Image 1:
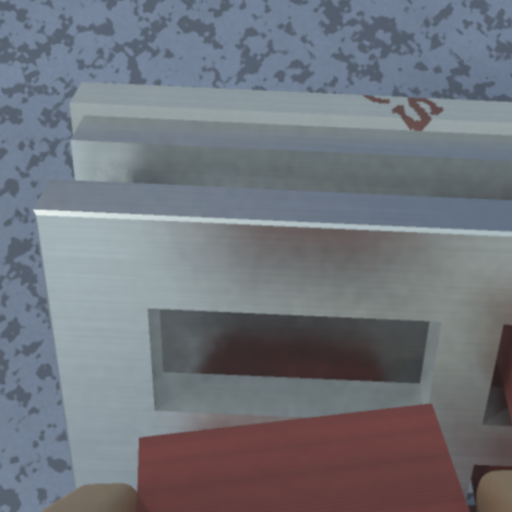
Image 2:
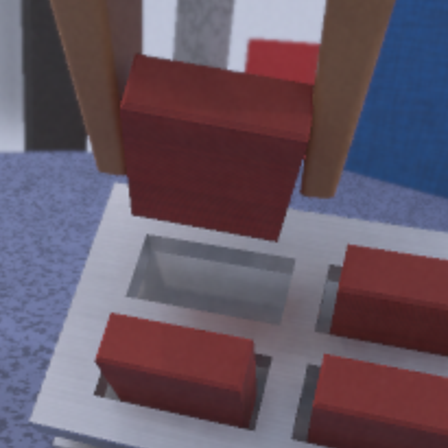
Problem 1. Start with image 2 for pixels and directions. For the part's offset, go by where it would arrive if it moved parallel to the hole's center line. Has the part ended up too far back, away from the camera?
Yes
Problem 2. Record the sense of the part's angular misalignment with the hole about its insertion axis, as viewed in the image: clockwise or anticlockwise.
anticlockwise
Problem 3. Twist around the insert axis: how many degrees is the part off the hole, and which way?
3.8°, counterclockwise
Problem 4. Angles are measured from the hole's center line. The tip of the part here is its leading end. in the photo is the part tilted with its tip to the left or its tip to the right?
left
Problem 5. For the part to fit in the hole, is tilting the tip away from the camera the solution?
No
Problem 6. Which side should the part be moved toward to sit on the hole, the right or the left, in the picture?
left
